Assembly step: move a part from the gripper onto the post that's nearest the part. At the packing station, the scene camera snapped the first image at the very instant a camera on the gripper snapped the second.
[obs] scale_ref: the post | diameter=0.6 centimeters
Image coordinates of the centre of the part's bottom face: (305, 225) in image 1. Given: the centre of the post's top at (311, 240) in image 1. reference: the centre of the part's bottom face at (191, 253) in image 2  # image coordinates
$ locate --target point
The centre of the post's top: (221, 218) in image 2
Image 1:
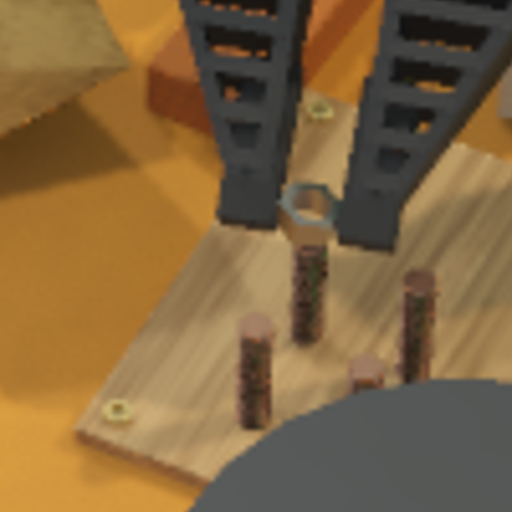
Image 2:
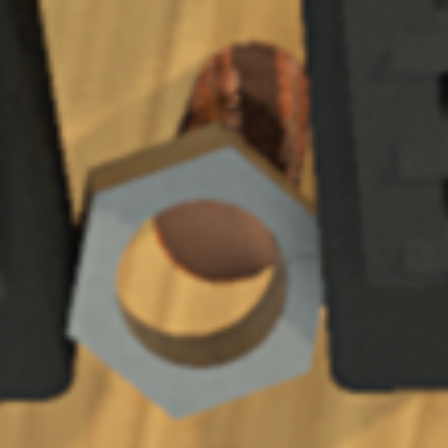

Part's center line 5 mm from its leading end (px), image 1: (311, 204)
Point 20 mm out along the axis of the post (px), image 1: (315, 154)
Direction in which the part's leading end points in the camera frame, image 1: [-0.25, 0.58, 0.78]
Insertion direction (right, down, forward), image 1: [-0.08, 0.60, 0.79]
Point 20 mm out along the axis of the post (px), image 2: (183, 358)
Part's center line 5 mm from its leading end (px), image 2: (202, 283)
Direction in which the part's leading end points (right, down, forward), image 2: [-0.19, -0.21, 0.96]
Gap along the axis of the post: 4 mm
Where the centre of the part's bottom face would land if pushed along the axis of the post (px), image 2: (198, 229)
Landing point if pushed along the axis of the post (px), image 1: (304, 241)

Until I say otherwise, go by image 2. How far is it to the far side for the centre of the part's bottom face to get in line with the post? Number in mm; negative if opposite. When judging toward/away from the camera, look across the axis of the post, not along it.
-1

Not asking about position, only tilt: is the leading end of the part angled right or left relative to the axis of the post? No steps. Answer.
Left

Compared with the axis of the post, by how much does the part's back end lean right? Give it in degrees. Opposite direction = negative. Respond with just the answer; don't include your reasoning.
9

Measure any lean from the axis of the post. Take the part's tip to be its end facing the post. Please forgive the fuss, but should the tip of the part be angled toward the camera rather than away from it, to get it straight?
Yes

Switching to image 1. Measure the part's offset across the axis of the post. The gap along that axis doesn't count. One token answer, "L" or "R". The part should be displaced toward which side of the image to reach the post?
R

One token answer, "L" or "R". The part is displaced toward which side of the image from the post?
L
